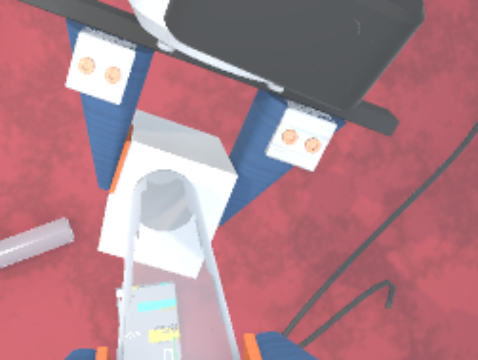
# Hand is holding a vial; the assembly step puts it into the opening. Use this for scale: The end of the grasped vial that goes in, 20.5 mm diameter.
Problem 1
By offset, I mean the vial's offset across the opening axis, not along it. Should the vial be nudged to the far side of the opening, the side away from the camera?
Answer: Yes

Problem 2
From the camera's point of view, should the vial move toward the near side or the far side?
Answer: Toward the far side.

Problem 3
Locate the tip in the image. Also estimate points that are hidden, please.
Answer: (164,203)

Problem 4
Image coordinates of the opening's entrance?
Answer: (164,201)

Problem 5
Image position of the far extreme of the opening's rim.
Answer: (166,231)

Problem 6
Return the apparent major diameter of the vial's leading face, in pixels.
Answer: 62 px

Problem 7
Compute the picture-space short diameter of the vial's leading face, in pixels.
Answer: 58 px

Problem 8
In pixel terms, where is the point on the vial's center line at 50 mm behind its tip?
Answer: (171,282)

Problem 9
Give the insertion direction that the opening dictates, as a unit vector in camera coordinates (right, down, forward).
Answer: [-0.05, -0.40, 0.92]

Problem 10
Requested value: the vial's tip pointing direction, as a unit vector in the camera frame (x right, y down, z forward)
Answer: [-0.05, -0.40, 0.92]

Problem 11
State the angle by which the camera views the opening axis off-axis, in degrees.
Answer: 20°

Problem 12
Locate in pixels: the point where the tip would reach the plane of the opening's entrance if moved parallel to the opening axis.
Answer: (163,189)
